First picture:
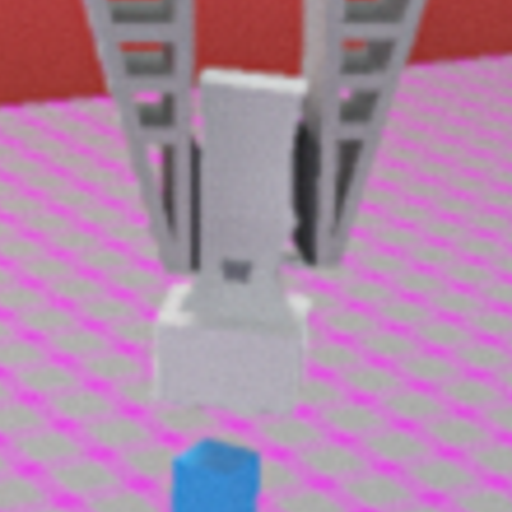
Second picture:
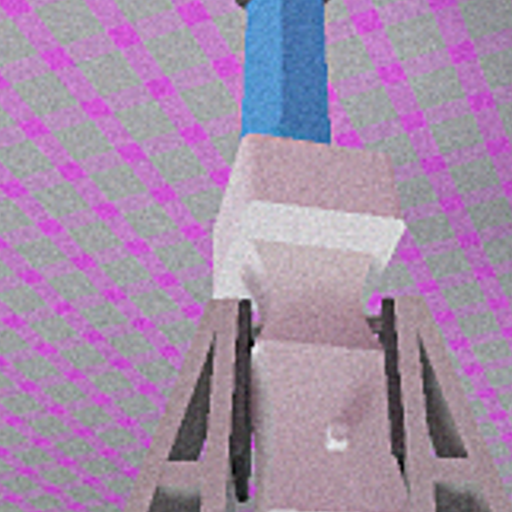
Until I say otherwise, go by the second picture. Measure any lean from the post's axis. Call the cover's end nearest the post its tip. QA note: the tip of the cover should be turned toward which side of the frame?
Right
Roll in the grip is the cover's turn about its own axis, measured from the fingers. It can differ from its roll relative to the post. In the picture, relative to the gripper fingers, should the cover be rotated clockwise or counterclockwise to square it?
It should be rotated counterclockwise.
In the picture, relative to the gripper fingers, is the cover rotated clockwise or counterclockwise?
It's rotated clockwise.
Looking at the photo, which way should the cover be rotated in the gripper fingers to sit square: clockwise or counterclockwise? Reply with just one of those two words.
counterclockwise
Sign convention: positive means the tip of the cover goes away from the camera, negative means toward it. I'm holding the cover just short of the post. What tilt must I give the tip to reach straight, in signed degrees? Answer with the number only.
-3
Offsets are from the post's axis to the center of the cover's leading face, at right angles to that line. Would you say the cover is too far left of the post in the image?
No
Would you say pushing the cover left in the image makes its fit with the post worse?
No
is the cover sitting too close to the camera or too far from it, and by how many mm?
too close to the camera, 2.2 mm
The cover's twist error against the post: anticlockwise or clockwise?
The twist error is anticlockwise.
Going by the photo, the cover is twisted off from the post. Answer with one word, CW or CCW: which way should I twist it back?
CW
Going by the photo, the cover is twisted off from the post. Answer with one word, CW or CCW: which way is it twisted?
CCW
